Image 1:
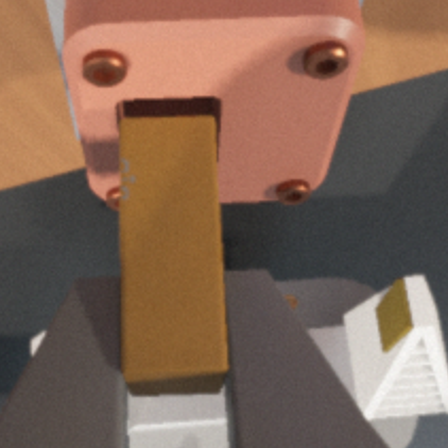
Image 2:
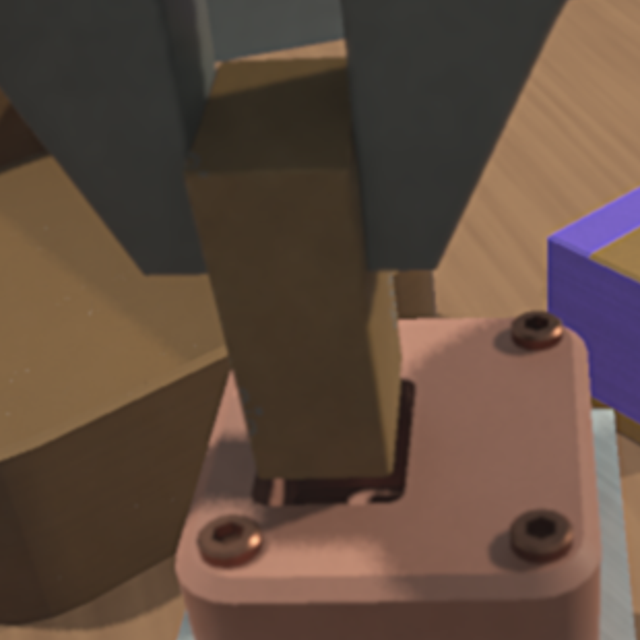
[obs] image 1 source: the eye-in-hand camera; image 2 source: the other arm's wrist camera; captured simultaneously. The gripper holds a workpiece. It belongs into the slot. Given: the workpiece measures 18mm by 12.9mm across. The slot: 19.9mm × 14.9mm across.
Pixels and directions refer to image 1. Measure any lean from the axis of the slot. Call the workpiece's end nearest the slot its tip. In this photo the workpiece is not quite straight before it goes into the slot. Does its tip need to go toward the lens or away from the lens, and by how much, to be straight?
Away from the lens, 6°
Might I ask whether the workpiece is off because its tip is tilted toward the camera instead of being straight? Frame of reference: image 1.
Yes
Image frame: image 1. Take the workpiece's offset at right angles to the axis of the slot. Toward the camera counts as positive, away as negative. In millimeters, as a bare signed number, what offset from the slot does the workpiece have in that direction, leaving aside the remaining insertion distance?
1
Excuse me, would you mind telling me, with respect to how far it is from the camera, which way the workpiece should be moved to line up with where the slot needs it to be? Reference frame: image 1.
Farther from the camera
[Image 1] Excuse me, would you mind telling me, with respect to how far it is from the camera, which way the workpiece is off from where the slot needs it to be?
Too near the camera
